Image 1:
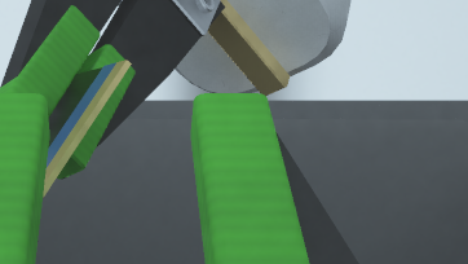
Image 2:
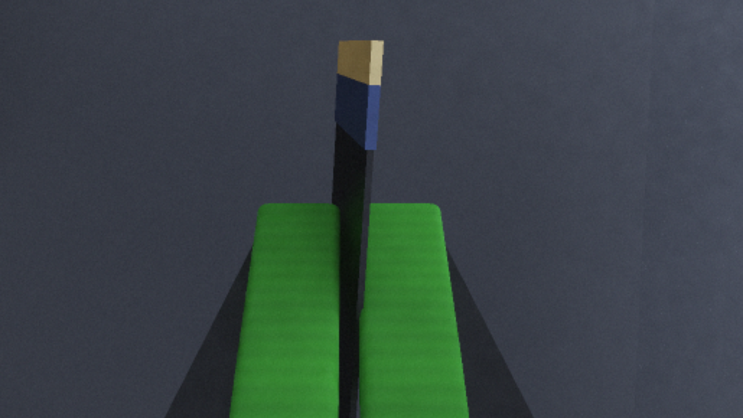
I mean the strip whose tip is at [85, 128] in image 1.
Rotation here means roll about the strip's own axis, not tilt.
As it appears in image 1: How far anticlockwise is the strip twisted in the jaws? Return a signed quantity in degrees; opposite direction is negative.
7

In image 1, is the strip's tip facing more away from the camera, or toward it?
toward

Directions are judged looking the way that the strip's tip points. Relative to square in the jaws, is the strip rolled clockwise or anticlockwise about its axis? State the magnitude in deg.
clockwise, 7°

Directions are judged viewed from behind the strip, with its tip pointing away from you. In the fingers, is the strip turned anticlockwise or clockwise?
clockwise
